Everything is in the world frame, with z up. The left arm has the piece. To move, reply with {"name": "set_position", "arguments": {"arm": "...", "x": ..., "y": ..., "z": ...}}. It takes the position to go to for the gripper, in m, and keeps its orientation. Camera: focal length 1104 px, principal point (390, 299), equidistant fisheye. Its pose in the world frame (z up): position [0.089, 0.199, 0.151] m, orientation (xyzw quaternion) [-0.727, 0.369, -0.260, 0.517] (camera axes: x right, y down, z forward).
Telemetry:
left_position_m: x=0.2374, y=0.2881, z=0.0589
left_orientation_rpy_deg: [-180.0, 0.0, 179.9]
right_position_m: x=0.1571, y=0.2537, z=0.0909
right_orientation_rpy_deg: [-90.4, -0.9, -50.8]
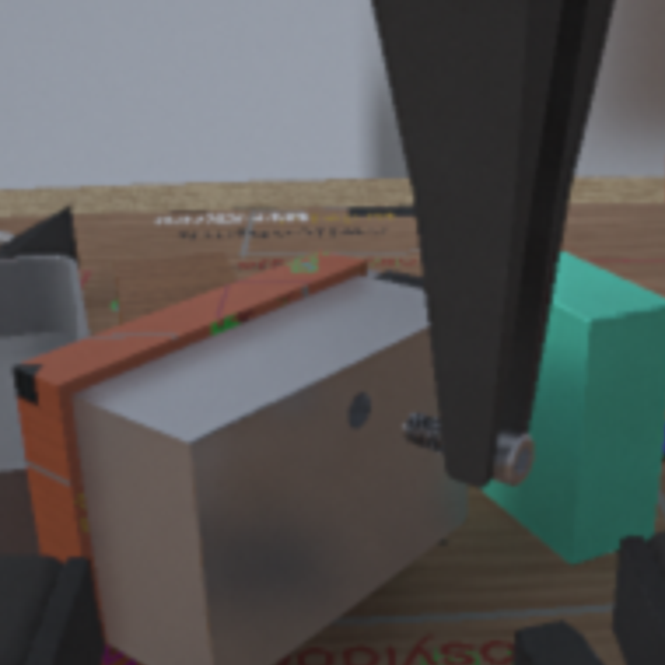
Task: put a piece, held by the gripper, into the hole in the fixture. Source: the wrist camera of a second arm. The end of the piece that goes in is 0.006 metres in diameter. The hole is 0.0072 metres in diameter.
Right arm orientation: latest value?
[-90.4, -0.9, -50.8]
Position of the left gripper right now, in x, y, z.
x=0.2374, y=0.2881, z=0.0589
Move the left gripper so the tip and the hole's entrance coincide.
{"name": "set_position", "arguments": {"arm": "left", "x": 0.2379, "y": 0.3007, "z": 0.0586}}
